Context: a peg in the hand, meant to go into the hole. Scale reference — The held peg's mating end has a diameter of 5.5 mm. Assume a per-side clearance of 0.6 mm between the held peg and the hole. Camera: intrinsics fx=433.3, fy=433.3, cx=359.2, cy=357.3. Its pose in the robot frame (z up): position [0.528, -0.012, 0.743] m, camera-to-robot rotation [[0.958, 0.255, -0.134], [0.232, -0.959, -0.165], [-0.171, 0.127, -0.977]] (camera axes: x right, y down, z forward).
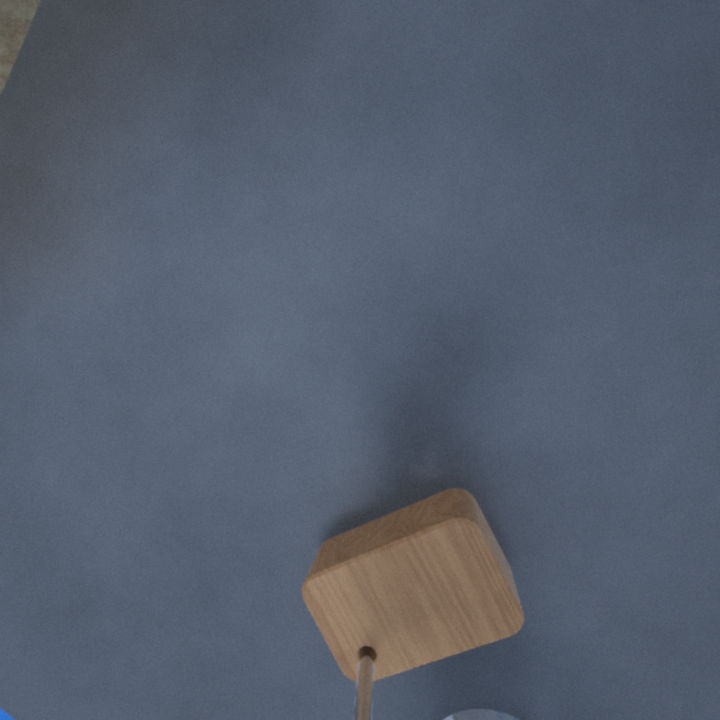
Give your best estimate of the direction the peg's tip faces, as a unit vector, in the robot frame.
[-0.07, -0.13, -0.99]

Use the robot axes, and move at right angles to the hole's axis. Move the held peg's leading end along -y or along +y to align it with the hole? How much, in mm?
-y, 1 mm

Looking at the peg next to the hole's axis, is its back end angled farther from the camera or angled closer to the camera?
closer

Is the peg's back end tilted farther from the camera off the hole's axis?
no

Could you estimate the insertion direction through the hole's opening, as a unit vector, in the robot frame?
[0.00, 0.00, -1.00]

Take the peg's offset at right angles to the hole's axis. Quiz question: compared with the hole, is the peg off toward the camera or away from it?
Toward it

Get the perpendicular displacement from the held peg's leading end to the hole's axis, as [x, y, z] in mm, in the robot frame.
[0.0, -1.5, 0.0]

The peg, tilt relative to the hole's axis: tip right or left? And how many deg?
left, 5°
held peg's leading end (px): (366, 659)
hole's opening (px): (367, 655)
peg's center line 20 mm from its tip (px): (363, 705)
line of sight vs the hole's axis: 43°
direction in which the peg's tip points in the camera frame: [0.07, -0.02, 1.00]
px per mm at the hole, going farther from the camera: 2.5
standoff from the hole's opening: 3 mm
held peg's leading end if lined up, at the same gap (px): (365, 662)
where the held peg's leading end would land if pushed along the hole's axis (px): (368, 652)
